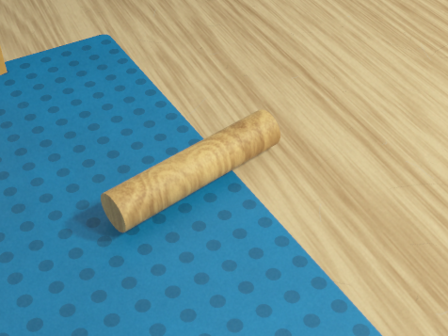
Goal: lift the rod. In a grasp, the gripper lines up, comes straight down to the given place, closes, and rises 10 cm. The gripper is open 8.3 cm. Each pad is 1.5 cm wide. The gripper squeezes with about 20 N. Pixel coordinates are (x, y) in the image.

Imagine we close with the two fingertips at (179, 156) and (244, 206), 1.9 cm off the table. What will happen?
It's held firmly, and lifts cleanly.
